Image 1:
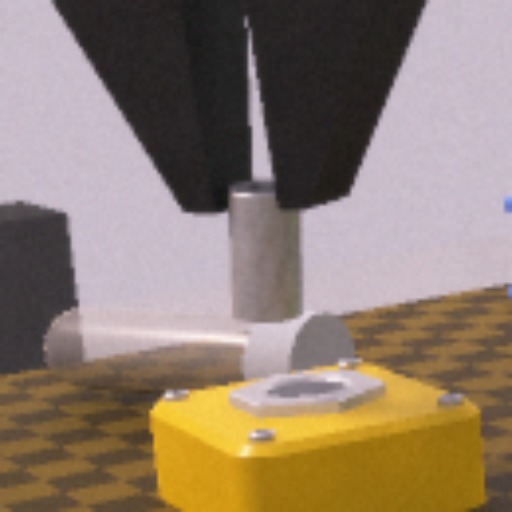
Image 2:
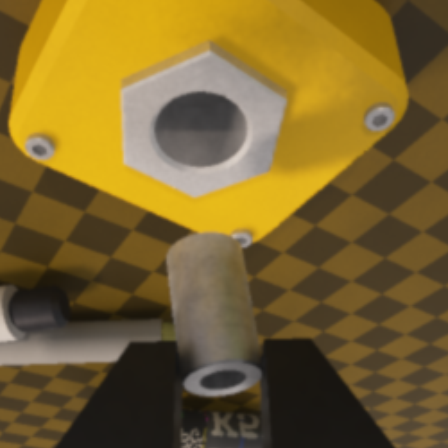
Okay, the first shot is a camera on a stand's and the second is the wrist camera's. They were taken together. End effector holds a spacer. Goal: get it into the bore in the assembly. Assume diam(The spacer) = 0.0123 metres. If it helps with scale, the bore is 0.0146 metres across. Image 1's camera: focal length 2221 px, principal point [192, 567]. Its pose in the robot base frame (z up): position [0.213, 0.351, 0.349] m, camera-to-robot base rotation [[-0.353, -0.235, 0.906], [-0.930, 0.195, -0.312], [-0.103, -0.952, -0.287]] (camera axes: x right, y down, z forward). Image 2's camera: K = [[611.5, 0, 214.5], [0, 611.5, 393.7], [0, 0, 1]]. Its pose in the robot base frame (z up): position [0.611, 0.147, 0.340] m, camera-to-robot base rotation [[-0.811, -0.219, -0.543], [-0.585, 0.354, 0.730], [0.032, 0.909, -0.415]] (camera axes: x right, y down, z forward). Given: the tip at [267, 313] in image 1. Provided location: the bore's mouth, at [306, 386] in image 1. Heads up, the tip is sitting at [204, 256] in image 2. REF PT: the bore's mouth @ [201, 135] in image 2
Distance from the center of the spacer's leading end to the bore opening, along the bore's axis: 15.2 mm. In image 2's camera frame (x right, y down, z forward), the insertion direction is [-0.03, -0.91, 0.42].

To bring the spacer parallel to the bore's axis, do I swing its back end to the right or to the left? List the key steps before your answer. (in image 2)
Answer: Tip at [204, 256]
20 mm back along its center line: [221, 368]
If it were straight, that would be at [207, 366]
The difference has a component of 13.2 px to the right
At about 6.75 px/mm, that's 13.2 / 6.75 = 2.0 mm
Its back end leans asin(2.0 / 20) = 6° that way, so its tip points to the left
Answer: Left
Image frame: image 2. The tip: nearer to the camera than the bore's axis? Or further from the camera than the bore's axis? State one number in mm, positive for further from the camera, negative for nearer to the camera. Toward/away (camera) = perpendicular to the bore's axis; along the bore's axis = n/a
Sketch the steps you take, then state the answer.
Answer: Image 2: tip at [204, 256], bore at [201, 135]
Image 1: tip at [267, 313], bore at [306, 386]
Let g be the gap along the axis, d the offset away from image 2's camera, and s the offset to the right in image 2
s ≈ -0.1 mm
In image 2 it looks 17.9 mm out along the axis: 0.68 g + 0.74 d = 17.9
In image 1 it looks 13.0 mm out along the axis: 0.98 g - 0.18 d - 0.11 s = 13.0
Solving: g = 15.1 mm, d = 10.3 mm
Answer: 10.3
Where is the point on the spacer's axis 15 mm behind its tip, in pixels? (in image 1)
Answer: [265, 227]
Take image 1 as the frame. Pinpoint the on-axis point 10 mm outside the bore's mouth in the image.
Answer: [301, 330]
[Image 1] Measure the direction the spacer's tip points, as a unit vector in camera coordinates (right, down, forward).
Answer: [0.04, 0.93, 0.37]
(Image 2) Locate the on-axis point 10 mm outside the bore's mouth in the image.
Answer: [202, 184]
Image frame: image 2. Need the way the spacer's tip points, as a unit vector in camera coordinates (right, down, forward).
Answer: [-0.13, -0.92, 0.38]
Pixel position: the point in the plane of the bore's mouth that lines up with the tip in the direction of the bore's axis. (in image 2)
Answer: [202, 183]
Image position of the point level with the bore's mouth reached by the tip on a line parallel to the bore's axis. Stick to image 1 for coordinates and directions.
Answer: [276, 400]
